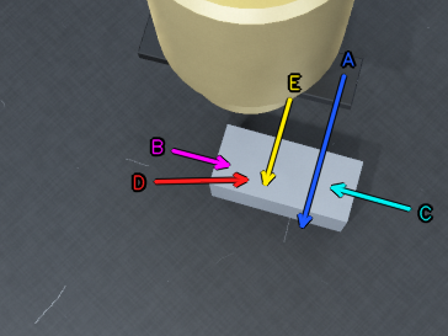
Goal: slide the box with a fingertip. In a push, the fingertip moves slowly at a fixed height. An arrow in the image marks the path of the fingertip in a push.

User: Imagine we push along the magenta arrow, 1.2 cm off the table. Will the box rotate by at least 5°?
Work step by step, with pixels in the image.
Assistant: The push goes from [173, 150] to [227, 165].
In the image, it goes mostly right.
The center of mass is at [285, 179].
The push's line passes through the center of mass.
Pushing right, through the center of mass, slides it with almost no turn.
Answer: No
